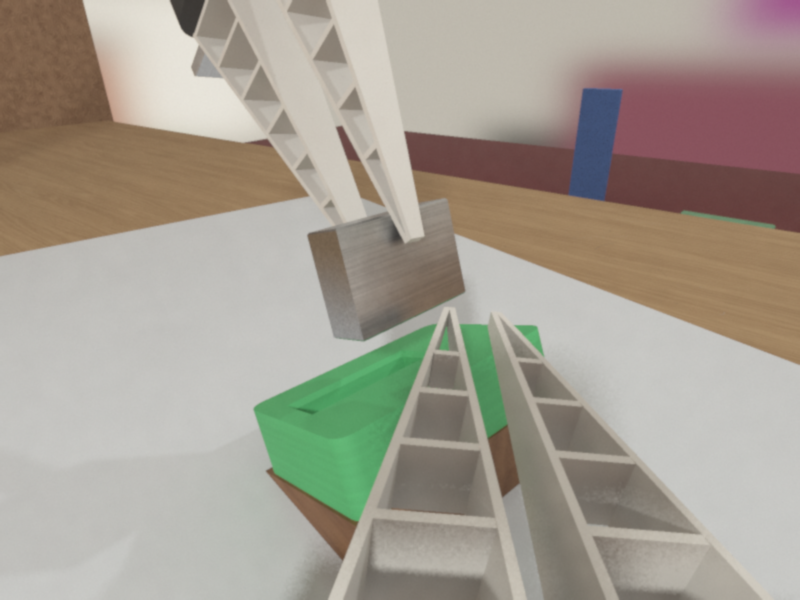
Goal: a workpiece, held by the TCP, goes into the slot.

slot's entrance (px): [362, 378]
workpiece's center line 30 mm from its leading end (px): [384, 228]
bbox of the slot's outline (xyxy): [293, 352, 426, 411]
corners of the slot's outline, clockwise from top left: [293, 404], [401, 352], [426, 354], [314, 411]
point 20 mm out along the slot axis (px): [347, 327]
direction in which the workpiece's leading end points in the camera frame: [0.22, 0.95, 0.22]
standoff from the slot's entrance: 20.8 mm
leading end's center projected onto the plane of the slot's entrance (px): [419, 370]
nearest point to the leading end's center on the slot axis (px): [347, 325]
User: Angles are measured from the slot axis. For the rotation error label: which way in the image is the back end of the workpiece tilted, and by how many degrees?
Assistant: Right, 2°
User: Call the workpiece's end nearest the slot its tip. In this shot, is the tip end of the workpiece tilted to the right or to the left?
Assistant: It's tilted to the left.
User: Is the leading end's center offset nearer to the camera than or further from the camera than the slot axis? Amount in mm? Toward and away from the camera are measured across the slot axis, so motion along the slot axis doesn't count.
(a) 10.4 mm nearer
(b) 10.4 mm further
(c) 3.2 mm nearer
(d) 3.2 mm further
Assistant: a
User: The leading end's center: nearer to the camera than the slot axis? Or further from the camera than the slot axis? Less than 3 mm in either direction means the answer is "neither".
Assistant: nearer
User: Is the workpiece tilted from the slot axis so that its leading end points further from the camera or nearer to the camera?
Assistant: further
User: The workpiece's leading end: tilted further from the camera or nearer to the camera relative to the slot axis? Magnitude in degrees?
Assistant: further, 3°
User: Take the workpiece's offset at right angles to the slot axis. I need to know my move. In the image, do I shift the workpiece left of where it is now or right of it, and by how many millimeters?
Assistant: Left of it, 20.2 mm
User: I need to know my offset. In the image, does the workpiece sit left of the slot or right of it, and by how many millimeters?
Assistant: Right of it, 20.2 mm
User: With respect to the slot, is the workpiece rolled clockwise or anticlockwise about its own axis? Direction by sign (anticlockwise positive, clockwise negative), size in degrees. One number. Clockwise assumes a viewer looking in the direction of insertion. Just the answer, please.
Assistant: +5
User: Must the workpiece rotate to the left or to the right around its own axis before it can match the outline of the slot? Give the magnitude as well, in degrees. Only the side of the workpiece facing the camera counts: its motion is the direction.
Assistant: left, 5°
